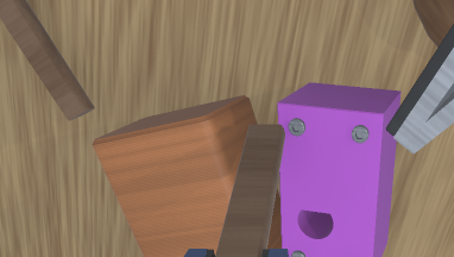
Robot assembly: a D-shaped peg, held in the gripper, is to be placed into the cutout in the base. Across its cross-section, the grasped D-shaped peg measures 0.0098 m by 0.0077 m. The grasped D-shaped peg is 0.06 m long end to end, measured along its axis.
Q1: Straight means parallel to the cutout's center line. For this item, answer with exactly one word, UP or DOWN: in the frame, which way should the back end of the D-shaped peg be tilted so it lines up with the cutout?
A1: UP
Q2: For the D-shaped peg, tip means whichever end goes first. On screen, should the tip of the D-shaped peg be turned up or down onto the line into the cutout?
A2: down
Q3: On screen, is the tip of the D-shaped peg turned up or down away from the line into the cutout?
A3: up
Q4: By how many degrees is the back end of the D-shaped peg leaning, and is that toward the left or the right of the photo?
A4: 13°, toward the right.
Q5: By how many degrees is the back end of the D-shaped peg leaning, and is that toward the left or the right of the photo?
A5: 13°, toward the right.
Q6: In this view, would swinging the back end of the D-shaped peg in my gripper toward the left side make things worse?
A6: No
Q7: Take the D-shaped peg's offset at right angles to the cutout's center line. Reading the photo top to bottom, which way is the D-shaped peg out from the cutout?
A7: Toward the top
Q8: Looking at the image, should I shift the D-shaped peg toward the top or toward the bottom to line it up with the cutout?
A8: Shift it toward the bottom of the image.
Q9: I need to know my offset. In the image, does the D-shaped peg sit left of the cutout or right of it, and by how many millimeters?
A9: Left of it, 12 mm
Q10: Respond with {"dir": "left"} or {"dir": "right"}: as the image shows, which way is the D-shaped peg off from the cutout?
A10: {"dir": "left"}
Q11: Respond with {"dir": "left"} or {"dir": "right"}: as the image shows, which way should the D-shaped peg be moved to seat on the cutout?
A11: {"dir": "right"}
